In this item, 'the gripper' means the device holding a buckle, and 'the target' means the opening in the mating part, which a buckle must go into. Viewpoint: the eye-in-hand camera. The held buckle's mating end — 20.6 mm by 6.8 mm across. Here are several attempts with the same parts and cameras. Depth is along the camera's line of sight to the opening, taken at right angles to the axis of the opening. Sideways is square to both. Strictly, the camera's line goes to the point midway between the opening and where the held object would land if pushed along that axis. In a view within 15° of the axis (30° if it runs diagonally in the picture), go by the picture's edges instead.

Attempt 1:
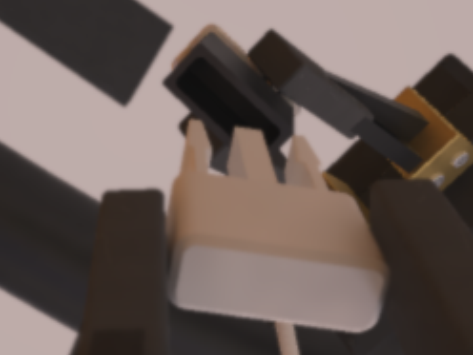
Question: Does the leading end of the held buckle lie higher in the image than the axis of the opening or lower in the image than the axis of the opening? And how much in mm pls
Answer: Lower, 1.9 mm

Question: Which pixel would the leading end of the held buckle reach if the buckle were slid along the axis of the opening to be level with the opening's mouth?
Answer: (250, 118)

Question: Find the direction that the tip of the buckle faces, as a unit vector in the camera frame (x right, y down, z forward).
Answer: [0.02, -0.34, 0.94]

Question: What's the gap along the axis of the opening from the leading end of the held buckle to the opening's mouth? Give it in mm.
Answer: Hard to tell from nearly end-on: about 19 to 36 mm. A look from the side would settle it.

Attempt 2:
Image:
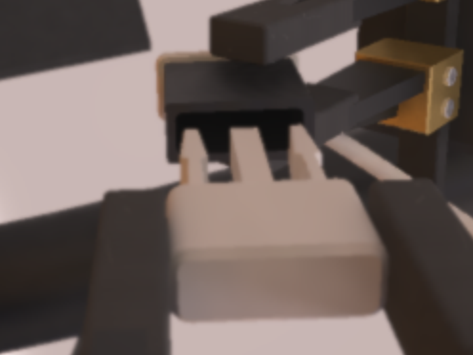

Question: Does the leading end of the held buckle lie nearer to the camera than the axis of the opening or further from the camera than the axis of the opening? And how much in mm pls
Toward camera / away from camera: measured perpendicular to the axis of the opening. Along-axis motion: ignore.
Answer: 0.0 mm

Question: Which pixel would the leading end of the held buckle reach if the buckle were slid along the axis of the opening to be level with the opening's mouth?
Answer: (239, 131)

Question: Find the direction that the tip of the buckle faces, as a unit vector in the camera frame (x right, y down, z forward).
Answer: [0.02, -0.34, 0.94]

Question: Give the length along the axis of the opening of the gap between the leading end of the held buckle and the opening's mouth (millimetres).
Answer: 6.9 mm

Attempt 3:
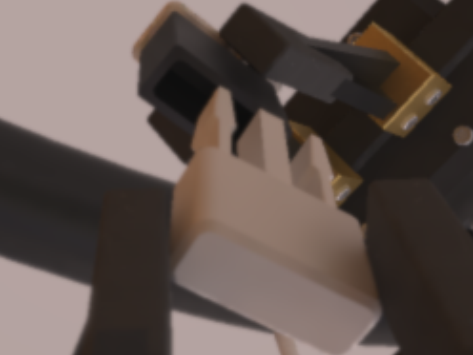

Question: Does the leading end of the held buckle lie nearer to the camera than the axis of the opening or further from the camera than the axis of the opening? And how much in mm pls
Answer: Further, 2.6 mm

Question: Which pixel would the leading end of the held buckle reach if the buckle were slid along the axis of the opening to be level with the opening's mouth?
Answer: (256, 118)

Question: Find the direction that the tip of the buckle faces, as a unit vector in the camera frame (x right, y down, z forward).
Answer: [0.08, -0.43, 0.90]

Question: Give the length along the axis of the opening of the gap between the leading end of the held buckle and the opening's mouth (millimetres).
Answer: 5.4 mm

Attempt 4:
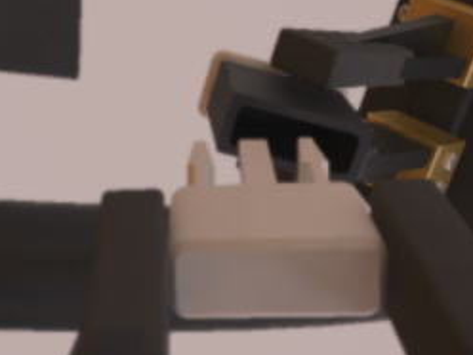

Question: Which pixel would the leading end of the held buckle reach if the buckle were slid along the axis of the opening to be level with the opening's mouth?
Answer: (246, 143)

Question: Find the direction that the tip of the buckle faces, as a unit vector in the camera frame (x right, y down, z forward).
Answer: [0.06, -0.27, 0.96]

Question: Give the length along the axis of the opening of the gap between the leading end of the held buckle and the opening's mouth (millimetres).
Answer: 7.8 mm

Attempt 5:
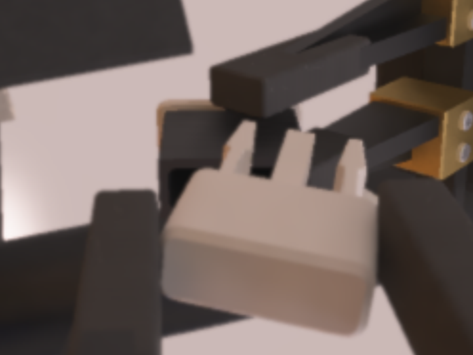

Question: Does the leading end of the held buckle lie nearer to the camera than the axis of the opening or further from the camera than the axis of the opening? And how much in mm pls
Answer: Nearer, 6.2 mm

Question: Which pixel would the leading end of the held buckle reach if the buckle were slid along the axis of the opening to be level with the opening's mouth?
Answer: (297, 144)

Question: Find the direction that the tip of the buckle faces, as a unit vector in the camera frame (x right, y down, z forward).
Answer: [0.28, -0.32, 0.90]

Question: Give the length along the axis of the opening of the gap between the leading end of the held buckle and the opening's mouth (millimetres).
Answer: 2.7 mm

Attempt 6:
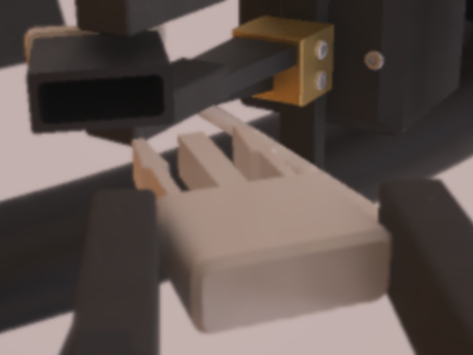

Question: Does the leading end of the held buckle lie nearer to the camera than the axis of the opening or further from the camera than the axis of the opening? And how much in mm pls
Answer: Further, 7.1 mm

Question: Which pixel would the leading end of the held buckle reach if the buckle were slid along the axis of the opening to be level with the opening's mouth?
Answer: (179, 122)

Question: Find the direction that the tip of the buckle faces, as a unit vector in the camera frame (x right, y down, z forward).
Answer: [-0.25, -0.32, 0.91]

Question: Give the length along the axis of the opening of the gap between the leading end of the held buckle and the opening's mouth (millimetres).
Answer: 13.4 mm

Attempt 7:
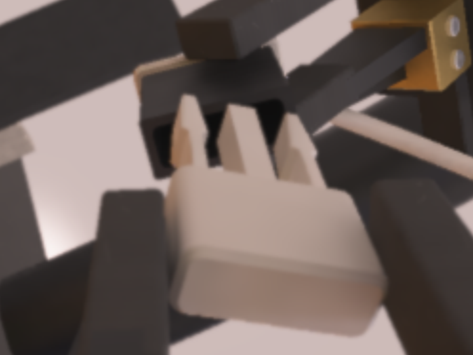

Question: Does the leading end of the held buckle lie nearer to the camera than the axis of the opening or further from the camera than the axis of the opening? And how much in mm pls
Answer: Nearer, 1.8 mm

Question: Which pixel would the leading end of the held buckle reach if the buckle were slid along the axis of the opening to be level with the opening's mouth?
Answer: (234, 120)

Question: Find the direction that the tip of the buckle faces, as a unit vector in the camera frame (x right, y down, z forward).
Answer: [-0.03, -0.46, 0.88]

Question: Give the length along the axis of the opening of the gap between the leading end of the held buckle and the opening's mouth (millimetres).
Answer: 1.7 mm

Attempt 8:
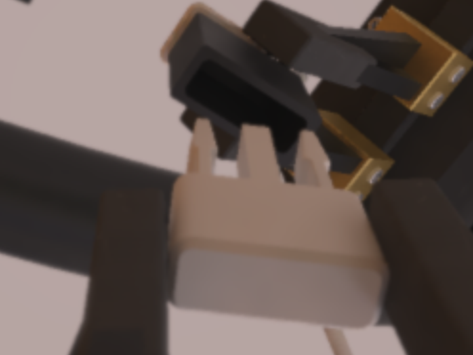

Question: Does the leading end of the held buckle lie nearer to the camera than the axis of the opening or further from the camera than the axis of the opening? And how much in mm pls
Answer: Further, 2.4 mm

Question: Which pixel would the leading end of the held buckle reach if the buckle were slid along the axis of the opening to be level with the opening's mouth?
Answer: (245, 121)

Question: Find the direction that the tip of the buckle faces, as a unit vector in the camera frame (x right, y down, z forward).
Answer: [0.05, -0.35, 0.93]

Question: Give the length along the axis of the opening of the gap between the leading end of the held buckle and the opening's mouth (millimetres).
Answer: 10.6 mm
